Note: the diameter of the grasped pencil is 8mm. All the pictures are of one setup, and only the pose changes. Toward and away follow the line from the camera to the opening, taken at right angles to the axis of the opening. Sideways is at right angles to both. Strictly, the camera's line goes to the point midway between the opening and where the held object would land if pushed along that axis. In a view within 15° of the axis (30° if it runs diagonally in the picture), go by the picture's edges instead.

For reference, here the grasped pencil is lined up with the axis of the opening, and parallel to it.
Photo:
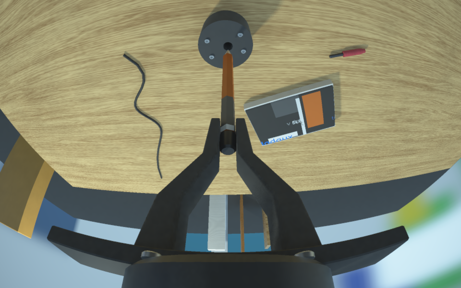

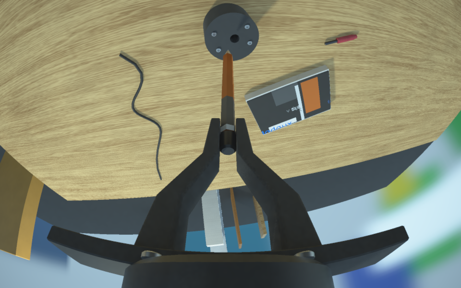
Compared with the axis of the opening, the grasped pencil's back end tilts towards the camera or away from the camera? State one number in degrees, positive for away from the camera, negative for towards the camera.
-4

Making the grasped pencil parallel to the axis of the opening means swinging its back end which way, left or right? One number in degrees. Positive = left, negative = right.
-7

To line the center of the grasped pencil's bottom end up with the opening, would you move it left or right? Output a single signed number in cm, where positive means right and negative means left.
0.9

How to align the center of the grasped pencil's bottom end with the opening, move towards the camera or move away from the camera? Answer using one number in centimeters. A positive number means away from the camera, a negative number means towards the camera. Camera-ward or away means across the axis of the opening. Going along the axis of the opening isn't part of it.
-0.3

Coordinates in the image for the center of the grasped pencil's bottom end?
(227, 50)

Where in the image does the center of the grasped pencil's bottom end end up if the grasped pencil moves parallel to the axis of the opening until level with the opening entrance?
(226, 44)

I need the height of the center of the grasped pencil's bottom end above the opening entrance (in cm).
1.1

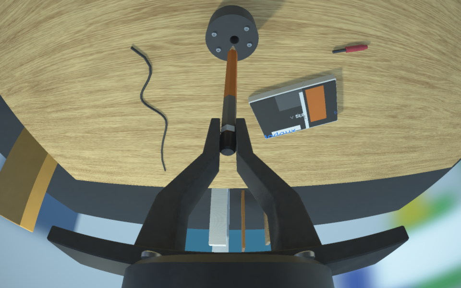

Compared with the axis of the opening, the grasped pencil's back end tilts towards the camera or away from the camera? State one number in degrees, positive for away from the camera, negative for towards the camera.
2

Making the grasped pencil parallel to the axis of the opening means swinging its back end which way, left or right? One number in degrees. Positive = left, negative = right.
-2

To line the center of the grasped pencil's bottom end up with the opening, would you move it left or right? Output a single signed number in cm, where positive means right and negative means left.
0.1

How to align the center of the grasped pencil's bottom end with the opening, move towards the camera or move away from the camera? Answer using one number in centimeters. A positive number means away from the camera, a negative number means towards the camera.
0.2

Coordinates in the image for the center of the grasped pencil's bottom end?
(233, 45)

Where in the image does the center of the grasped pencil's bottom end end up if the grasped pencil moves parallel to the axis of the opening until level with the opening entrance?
(232, 38)

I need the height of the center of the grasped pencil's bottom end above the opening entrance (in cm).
1.7

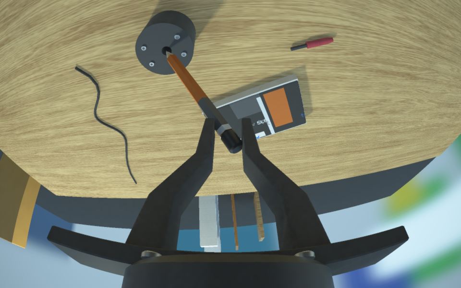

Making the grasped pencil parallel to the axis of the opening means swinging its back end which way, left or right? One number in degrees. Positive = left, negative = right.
25

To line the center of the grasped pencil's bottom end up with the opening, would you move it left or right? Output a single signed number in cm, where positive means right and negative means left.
0.0

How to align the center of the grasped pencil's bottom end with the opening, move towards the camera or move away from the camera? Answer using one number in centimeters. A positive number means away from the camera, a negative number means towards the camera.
0.0

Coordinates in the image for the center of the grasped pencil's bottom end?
(166, 51)

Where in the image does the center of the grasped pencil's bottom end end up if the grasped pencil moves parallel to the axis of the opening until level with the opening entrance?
(166, 50)

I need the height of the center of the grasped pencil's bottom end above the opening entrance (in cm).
0.1
